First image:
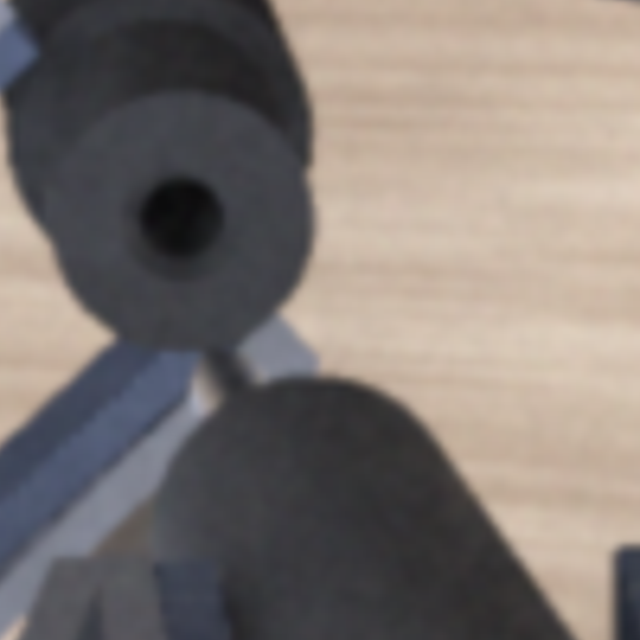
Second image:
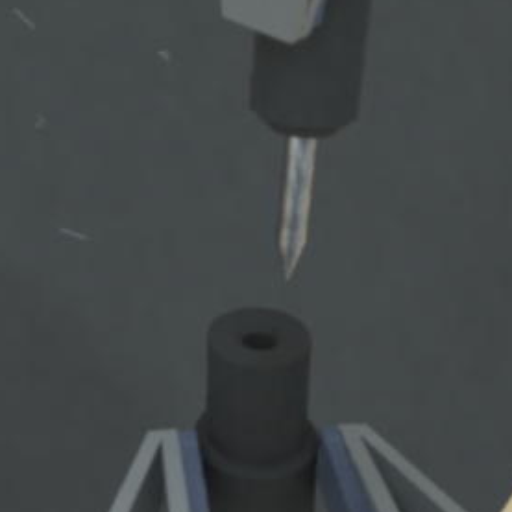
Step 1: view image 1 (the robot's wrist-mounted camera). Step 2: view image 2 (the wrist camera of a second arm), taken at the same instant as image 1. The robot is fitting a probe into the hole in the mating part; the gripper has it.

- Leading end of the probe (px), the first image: (208, 352)
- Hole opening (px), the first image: (182, 223)
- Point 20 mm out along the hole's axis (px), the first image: (220, 369)
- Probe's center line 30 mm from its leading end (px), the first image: (364, 627)
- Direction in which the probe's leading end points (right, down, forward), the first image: [-0.10, -0.09, 0.99]
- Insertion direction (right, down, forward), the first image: [0.00, -0.09, 1.00]
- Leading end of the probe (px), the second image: (286, 279)
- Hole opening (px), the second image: (258, 336)
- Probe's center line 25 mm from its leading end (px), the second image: (307, 65)
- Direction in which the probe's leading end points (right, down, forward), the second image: [-0.04, 0.95, 0.32]
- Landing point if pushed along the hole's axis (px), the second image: (283, 344)
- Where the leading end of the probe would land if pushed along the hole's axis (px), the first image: (192, 289)
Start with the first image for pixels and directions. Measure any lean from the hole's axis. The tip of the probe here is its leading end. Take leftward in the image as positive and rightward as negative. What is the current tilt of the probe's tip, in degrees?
6°
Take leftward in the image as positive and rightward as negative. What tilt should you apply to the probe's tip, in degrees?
-6°
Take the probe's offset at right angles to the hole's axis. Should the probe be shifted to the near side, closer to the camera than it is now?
Yes
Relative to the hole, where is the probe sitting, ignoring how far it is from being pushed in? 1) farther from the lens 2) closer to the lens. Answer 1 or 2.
1
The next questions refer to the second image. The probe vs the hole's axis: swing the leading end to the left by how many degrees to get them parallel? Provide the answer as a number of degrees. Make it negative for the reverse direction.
-3
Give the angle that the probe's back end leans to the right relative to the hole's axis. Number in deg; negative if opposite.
3
